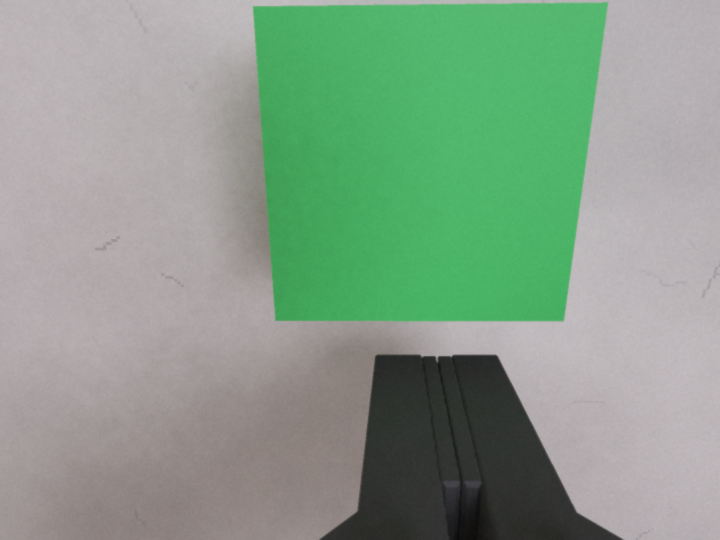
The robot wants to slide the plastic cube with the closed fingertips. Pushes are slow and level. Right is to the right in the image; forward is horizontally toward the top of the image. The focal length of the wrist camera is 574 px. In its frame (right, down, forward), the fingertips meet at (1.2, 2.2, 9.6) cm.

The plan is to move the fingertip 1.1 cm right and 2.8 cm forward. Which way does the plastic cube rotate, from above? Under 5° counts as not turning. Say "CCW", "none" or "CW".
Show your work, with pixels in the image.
The push goes from (434, 403) to (520, 248).
In the image, it goes mostly up.
The center of mass is at (413, 150). Projected to the push's height, it's at (420, 170).
The push's line passes right of the center of mass.
Pushing up, right of the center of mass, turns it counterclockwise.
Answer: CCW
